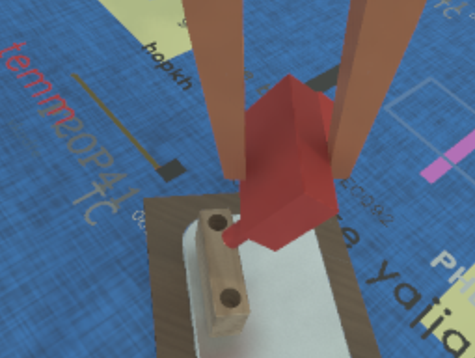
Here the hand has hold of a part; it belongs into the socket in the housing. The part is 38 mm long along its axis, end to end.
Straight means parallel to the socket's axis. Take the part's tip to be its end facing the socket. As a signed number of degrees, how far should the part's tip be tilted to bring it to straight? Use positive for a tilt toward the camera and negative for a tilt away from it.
-12°

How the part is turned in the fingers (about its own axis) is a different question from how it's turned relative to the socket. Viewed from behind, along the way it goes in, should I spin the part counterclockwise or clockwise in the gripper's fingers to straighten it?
clockwise

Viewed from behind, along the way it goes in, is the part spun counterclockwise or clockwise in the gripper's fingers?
counterclockwise

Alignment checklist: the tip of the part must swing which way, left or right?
right

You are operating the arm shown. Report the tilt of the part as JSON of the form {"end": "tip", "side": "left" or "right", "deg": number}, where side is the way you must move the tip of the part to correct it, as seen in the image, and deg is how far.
{"end": "tip", "side": "right", "deg": 30}

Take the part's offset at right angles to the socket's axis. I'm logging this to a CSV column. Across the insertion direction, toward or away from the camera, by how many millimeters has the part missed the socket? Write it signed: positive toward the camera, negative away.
-5.8

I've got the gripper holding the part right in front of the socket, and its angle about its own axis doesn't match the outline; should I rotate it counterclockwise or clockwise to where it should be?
Rotate it 10° counterclockwise.

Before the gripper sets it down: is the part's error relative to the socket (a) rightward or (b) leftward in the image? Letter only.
b

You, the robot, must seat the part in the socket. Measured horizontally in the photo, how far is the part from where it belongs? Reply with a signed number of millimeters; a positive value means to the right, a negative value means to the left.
-3.6 mm

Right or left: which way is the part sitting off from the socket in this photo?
left
